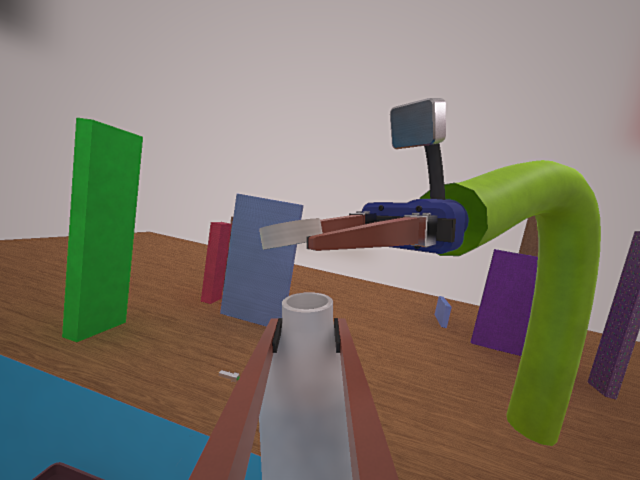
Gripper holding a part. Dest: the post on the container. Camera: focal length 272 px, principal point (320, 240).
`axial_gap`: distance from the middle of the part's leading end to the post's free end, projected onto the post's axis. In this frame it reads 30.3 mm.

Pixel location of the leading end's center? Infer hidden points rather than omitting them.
(293, 244)
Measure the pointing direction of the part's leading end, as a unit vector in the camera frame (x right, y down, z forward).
[0.17, 0.98, 0.01]
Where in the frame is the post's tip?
(307, 300)
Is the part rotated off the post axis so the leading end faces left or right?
Right
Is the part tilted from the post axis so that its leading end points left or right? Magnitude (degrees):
Right, 9°
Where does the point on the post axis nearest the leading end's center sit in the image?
(306, 245)
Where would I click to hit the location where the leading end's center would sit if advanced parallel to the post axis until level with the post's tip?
(294, 297)
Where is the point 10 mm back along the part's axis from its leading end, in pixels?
(290, 226)
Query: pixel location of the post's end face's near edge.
(308, 310)
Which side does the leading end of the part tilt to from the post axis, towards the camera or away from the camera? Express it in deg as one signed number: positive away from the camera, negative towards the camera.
-9
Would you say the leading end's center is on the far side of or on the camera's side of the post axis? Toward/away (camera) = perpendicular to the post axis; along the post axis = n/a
Far side
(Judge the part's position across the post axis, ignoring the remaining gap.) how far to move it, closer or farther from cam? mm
closer, 5.1 mm
